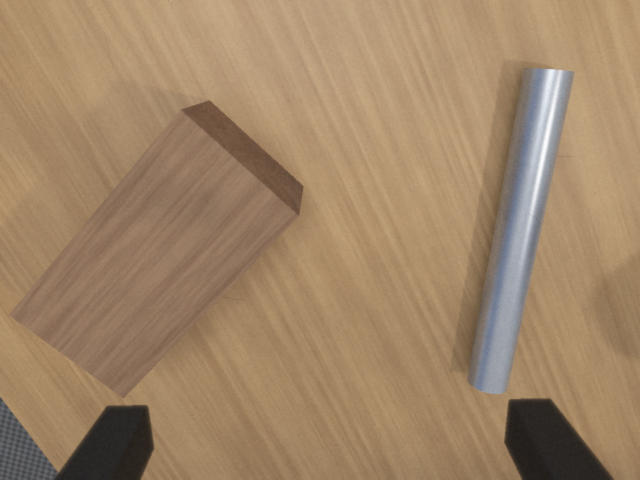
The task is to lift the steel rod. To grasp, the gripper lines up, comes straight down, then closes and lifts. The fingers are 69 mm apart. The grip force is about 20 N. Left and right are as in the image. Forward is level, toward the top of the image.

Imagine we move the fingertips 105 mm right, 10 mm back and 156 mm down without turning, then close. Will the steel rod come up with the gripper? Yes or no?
Yes

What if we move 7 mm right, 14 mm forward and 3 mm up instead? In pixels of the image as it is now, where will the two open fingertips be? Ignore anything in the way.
(177, 375) and (560, 368)
